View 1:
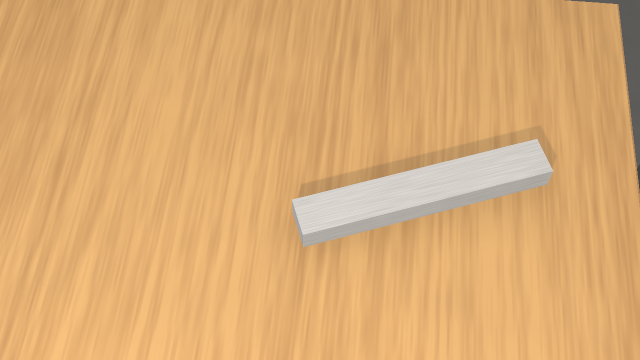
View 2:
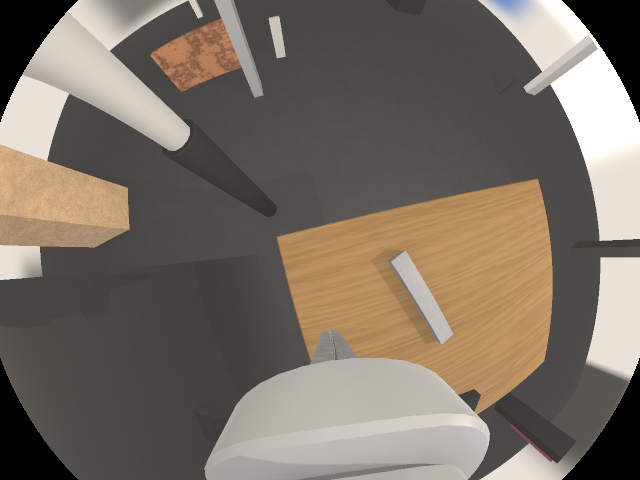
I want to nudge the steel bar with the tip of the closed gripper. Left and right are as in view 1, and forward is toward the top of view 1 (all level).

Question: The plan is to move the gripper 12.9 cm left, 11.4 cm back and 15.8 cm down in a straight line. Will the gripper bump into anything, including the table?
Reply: No
